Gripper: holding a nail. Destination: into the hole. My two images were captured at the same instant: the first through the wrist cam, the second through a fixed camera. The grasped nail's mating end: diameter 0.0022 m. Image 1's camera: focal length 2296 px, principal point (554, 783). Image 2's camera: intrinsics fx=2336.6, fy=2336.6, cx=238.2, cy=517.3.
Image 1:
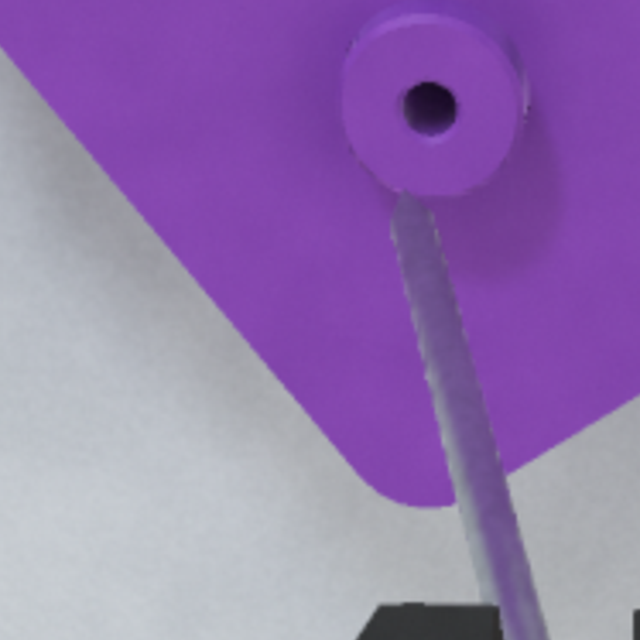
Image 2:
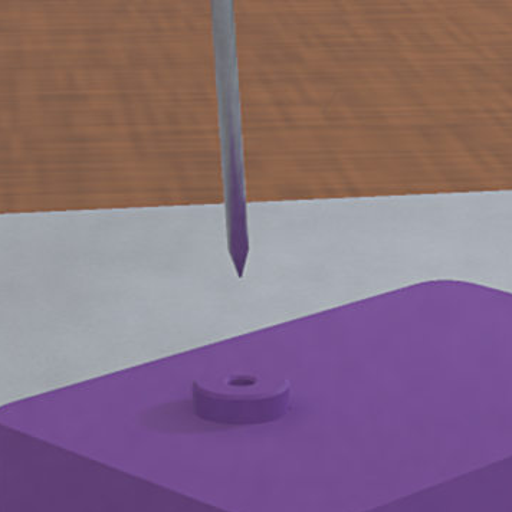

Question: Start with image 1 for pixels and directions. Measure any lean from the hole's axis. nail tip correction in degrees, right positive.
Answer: 15

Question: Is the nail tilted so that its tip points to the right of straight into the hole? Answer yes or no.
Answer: no
